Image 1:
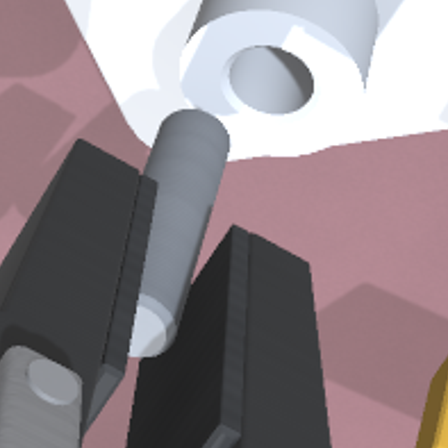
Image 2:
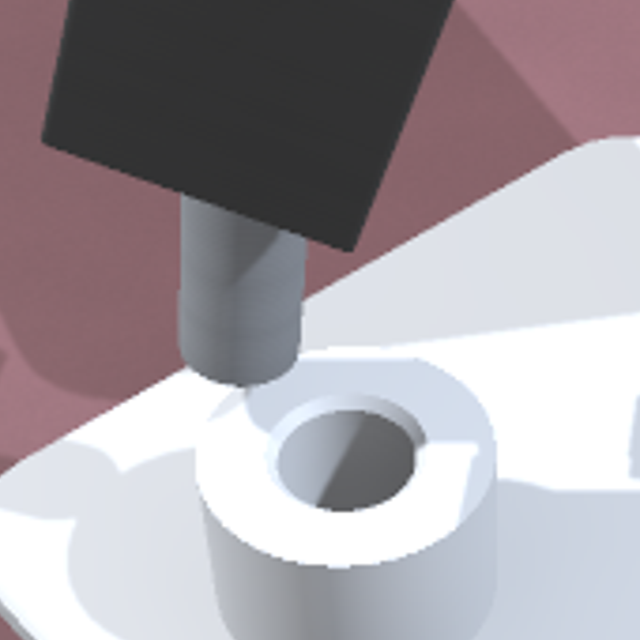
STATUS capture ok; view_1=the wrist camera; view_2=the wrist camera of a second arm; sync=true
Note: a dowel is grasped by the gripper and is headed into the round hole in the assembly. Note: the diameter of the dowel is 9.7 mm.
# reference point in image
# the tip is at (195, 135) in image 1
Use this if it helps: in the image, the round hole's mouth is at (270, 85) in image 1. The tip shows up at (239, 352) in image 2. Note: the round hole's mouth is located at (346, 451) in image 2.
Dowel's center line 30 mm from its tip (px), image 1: (146, 283)
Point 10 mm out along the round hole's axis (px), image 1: (255, 135)
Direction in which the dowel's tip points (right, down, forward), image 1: [0.21, -0.55, 0.81]
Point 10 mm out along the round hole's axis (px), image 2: (338, 361)
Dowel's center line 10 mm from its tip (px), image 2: (242, 258)
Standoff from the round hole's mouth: 5 mm
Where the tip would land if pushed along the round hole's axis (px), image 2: (245, 396)
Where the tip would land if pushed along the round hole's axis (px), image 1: (203, 111)
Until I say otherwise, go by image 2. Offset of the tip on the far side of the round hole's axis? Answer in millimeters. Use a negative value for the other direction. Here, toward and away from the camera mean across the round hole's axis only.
7
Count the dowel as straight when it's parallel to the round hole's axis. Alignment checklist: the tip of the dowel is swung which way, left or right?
left
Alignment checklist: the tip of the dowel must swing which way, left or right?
right
